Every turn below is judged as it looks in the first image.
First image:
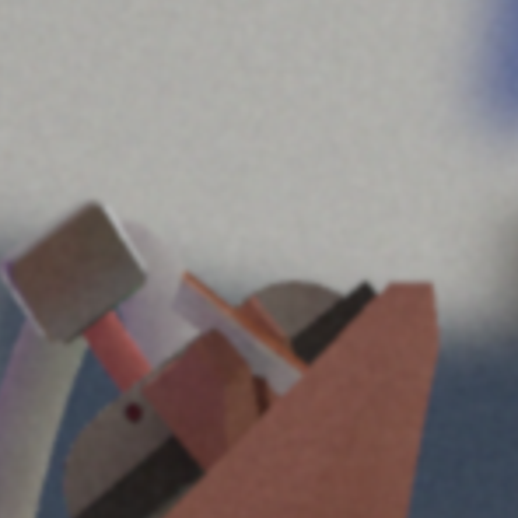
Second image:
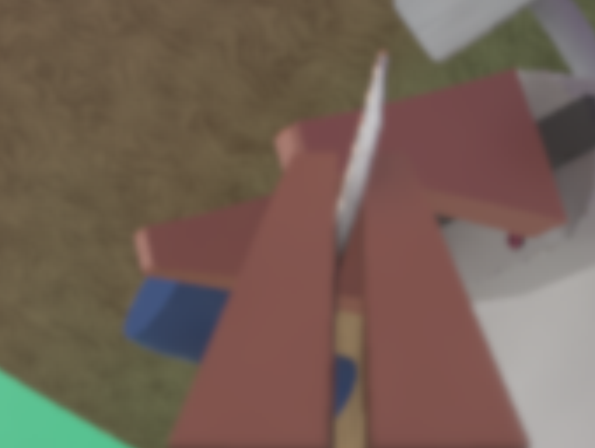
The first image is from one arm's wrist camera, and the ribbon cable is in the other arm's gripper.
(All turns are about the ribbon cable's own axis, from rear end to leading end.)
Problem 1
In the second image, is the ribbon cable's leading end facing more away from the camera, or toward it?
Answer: away
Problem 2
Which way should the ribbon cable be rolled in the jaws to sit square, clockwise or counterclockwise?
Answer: clockwise
